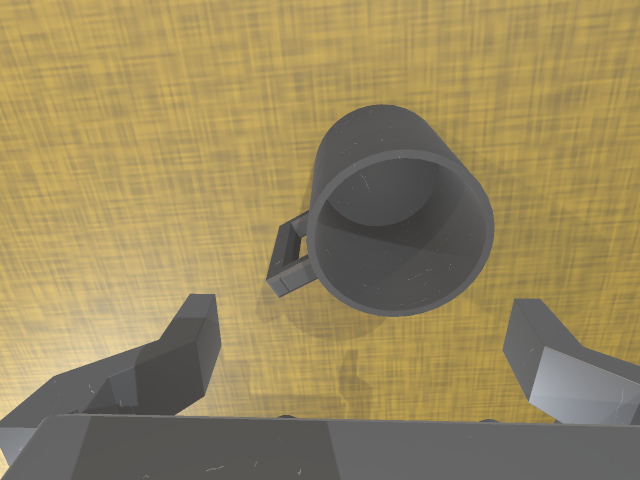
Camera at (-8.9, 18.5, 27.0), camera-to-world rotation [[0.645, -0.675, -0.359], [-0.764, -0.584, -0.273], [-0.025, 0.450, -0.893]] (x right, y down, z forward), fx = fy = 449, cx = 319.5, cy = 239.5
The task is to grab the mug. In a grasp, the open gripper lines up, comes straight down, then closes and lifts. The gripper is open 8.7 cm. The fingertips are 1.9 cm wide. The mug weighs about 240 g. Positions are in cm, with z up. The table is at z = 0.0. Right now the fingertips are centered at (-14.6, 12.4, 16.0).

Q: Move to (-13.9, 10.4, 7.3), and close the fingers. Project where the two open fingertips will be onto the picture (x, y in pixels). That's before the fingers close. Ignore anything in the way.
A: (301, 222) and (483, 224)

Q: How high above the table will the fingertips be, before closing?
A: 7.3 cm

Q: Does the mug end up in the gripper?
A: Yes.

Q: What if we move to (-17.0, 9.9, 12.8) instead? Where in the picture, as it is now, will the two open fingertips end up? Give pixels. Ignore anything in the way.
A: (252, 342) and (471, 345)

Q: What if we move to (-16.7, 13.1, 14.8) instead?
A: (174, 325) and (431, 329)
